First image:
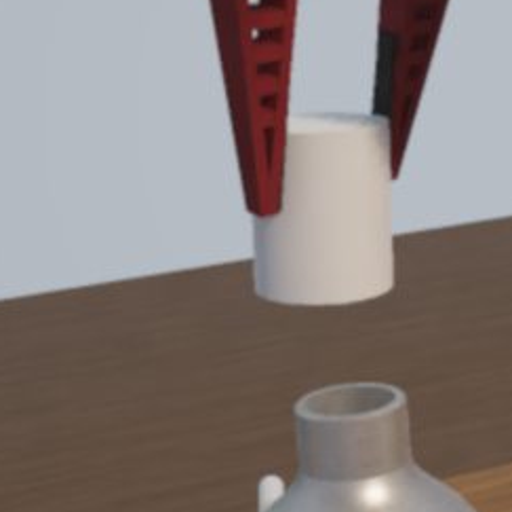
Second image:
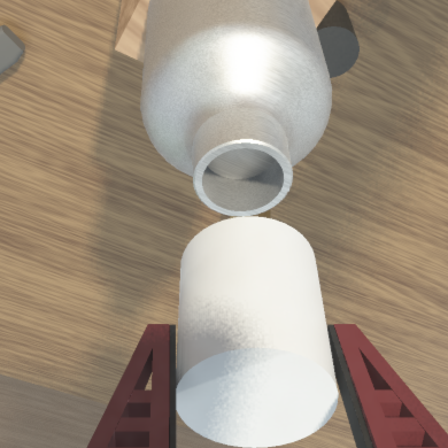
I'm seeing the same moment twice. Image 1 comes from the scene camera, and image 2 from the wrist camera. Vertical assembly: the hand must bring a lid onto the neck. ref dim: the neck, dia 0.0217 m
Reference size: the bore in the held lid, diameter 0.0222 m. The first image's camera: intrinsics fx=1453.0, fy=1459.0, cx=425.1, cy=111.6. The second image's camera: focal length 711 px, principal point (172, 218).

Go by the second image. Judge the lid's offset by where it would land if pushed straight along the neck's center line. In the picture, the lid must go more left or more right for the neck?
More right

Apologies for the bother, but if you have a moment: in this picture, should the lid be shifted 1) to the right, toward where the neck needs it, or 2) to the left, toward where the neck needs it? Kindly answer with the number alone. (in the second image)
1

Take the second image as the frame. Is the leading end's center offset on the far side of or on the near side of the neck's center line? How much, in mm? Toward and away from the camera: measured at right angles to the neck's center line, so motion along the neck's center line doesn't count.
4.1 mm to the far side
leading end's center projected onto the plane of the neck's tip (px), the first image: (334, 396)
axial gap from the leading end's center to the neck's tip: 21.8 mm
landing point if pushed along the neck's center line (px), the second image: (241, 195)
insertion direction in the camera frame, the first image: [0.09, 0.99, 0.12]
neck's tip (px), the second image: (242, 181)
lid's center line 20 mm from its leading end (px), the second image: (252, 345)

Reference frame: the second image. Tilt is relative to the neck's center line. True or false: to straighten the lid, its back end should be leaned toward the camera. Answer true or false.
false

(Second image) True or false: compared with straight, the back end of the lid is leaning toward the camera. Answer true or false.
true

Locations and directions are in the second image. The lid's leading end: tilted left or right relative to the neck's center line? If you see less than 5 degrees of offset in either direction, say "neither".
neither

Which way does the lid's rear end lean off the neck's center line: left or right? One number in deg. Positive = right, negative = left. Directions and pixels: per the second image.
-1
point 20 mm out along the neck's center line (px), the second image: (248, 246)
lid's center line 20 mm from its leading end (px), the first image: (320, 184)
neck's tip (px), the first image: (349, 400)
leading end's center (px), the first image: (324, 287)
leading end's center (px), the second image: (247, 267)

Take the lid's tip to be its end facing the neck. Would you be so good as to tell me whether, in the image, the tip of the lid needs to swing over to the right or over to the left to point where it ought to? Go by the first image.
It needs to swing 4° over to the right.

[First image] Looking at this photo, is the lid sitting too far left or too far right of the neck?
It's sitting too far left.

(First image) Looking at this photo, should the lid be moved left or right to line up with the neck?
It should be moved right.

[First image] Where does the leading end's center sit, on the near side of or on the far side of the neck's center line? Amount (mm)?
3.1 mm to the far side

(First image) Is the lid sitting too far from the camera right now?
Yes
